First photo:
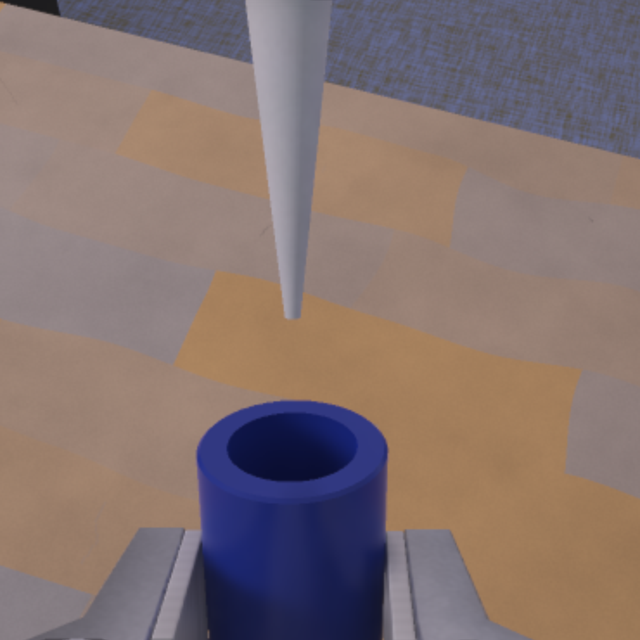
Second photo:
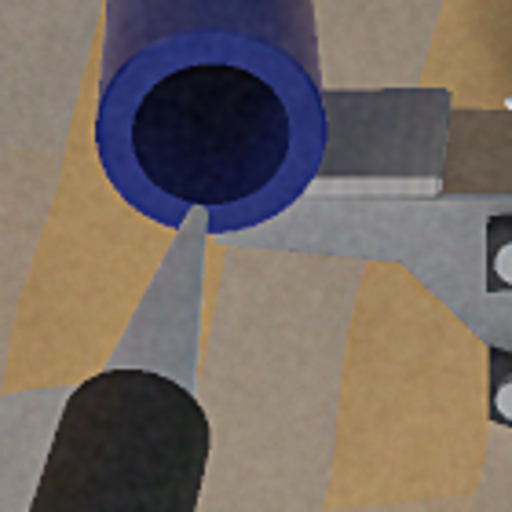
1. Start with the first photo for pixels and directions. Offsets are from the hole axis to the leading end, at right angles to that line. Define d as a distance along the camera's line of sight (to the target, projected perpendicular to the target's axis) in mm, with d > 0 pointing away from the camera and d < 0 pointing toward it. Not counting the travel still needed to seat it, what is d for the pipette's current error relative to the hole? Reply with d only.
1.0
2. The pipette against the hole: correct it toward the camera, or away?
toward the camera
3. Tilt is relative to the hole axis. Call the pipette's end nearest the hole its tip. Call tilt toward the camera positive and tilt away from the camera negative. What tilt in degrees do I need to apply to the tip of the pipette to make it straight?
-8°
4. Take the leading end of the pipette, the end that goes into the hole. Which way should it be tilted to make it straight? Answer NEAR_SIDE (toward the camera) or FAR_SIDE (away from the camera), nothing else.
FAR_SIDE
